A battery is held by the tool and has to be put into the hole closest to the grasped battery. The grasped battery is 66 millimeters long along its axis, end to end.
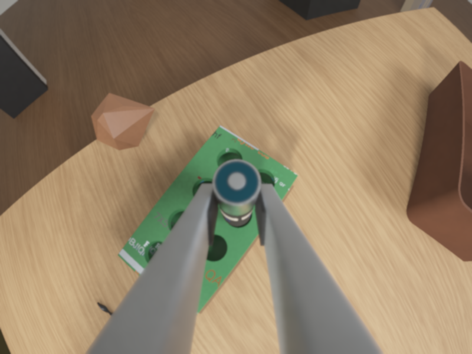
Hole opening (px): (238, 214)
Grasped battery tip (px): (236, 211)
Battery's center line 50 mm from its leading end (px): (236, 191)
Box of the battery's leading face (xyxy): [222, 198, 250, 226]
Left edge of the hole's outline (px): (224, 214)
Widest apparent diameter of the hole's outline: 28 px
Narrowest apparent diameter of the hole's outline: 27 px
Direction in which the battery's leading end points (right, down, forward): [0.02, 0.31, 0.95]
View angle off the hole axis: 10°
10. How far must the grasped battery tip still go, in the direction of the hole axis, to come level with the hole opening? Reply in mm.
Can't tell exactly from nearly end-on: probably 2 to 20 mm. A side view would help.
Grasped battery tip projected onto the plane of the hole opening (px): (236, 214)
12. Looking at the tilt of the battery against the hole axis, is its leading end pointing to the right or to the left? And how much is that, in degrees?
Left, 1°
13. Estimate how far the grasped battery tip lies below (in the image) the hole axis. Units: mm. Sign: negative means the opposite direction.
0.3
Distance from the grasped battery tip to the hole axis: 1.0 mm
